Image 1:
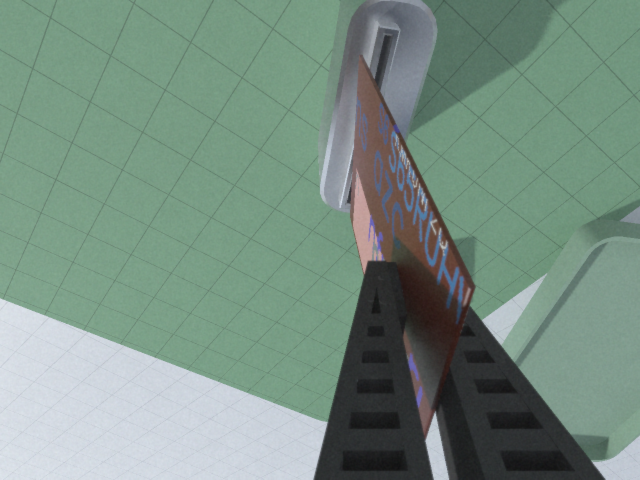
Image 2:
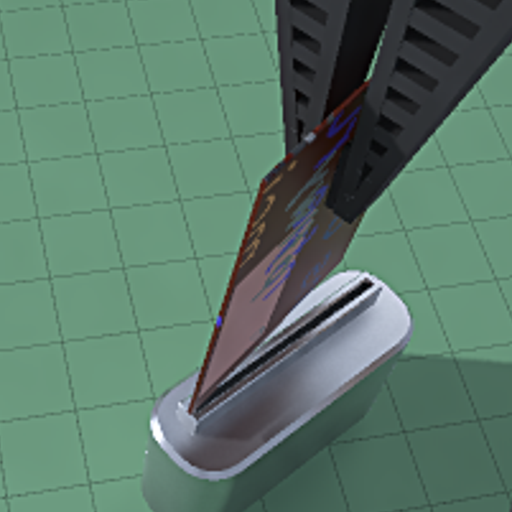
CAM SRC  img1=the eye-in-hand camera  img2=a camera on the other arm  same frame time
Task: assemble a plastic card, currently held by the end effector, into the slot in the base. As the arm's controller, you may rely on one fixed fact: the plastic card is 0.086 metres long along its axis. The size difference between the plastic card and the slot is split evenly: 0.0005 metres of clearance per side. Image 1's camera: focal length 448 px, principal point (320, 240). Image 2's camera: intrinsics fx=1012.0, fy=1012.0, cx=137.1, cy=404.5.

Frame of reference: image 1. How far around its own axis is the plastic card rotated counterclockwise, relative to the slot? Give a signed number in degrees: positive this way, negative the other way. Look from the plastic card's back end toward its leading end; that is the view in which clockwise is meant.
8.8
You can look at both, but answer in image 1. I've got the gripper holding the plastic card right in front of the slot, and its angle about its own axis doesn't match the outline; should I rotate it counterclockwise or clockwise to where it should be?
Rotate it 8.8° clockwise.
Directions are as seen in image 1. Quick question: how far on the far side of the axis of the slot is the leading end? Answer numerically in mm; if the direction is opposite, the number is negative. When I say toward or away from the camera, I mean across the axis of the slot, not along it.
2
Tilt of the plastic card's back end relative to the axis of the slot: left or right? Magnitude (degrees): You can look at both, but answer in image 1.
3.1° right
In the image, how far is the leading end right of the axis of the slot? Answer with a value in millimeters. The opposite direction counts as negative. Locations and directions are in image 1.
-4
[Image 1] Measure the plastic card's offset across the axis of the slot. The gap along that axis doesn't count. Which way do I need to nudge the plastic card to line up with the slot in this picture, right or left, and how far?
Right, 4 mm
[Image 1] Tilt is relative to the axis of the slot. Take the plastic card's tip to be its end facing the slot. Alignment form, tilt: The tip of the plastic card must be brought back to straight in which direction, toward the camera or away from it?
The tip must be brought back 3.3° away from the camera.
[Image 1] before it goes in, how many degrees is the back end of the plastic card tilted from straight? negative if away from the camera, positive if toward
-3.3°
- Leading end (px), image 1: (355, 145)
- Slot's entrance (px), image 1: (366, 130)
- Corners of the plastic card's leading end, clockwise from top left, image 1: (358, 59), (361, 59), (352, 212), (349, 212)
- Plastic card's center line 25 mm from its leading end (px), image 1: (369, 191)
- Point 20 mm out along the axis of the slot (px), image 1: (373, 161)
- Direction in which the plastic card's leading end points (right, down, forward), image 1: [-0.09, -0.64, 0.76]
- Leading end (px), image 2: (266, 334)
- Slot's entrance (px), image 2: (285, 342)
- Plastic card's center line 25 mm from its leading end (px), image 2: (290, 279)
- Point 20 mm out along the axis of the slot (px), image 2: (302, 294)
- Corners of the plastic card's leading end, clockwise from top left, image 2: (333, 263), (336, 266), (194, 411), (191, 408)
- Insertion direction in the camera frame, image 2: [-0.06, 0.46, 0.89]
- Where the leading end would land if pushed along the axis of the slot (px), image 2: (264, 342)
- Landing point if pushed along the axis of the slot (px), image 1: (354, 140)
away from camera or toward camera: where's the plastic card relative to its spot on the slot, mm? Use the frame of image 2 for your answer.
toward camera, 2 mm
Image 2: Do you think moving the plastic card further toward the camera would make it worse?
Yes
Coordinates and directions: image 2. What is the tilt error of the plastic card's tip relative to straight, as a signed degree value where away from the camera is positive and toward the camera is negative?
+3.7°
